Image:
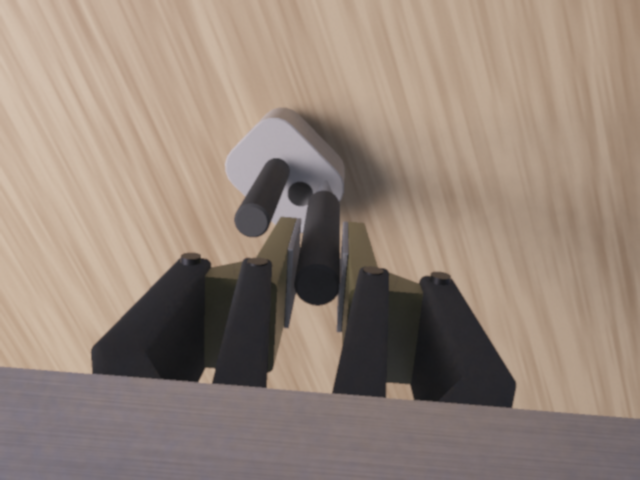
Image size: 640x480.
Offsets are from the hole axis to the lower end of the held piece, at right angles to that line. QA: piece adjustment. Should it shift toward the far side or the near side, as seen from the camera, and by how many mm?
Far side, 11.7 mm
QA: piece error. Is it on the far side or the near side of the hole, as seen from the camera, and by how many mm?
Near side, 11.7 mm
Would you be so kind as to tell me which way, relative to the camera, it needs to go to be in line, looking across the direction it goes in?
Away from the camera
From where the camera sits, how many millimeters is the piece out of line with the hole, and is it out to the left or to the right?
10.7 mm, to the right
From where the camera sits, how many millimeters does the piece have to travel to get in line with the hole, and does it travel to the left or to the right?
10.7 mm, to the left
